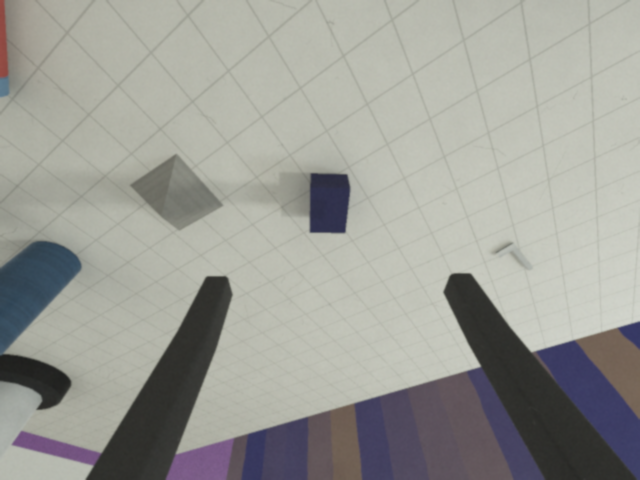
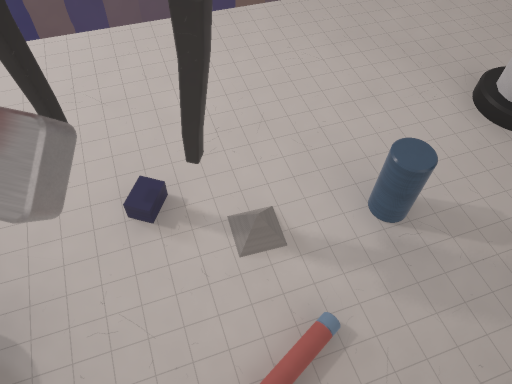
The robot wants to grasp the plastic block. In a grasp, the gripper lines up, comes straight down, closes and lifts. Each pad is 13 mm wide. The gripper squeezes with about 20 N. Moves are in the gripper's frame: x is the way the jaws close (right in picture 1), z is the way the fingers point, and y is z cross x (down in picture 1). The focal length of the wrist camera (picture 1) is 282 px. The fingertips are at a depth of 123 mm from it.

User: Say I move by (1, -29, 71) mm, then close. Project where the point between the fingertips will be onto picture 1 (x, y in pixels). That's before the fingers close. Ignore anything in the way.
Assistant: (333, 159)

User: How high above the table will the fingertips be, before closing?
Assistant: 8 mm

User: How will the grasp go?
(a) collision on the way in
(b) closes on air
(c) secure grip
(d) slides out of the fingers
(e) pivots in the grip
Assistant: b
